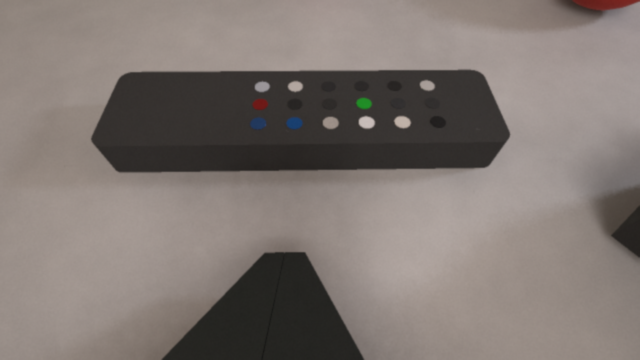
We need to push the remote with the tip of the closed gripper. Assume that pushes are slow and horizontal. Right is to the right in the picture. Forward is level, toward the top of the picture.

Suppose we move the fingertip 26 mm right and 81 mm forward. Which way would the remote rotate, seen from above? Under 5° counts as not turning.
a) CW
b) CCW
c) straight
b

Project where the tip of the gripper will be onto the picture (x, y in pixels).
[348, 110]

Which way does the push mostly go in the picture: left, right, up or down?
up

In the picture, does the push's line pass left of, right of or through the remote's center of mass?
Right of it
